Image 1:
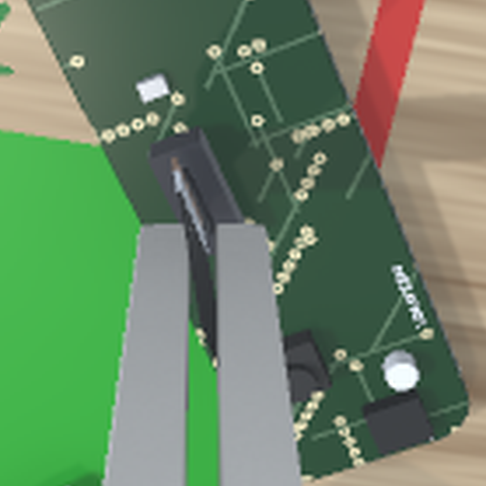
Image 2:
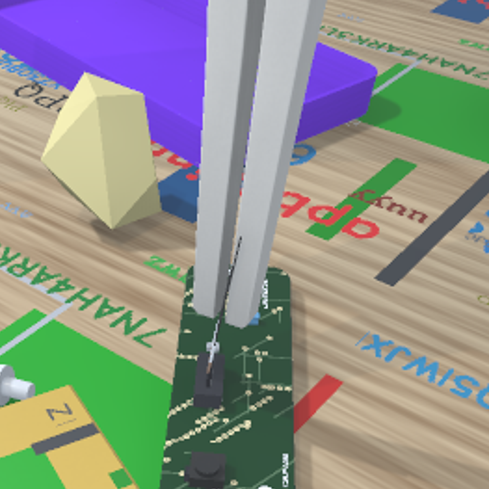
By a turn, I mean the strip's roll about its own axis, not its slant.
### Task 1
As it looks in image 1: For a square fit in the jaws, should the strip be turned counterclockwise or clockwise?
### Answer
Clockwise
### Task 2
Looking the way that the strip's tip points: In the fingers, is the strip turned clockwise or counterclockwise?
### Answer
Counterclockwise
